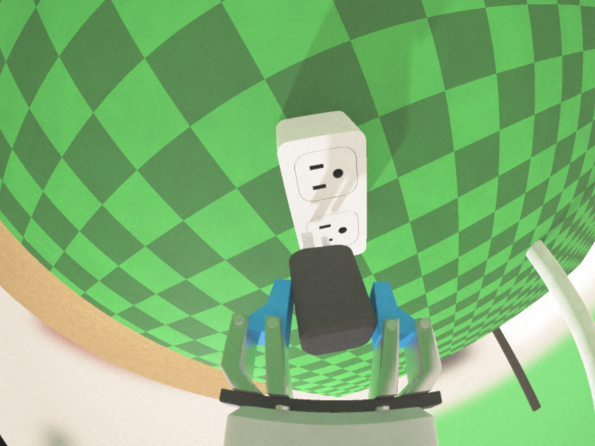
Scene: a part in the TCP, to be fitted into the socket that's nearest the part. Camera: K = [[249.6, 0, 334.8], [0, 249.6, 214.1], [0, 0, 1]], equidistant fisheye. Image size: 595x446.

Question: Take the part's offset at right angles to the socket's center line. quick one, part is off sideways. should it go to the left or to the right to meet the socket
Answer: to the right

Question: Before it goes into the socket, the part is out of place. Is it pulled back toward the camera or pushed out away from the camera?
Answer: Pulled back

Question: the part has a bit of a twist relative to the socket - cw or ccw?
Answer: cw
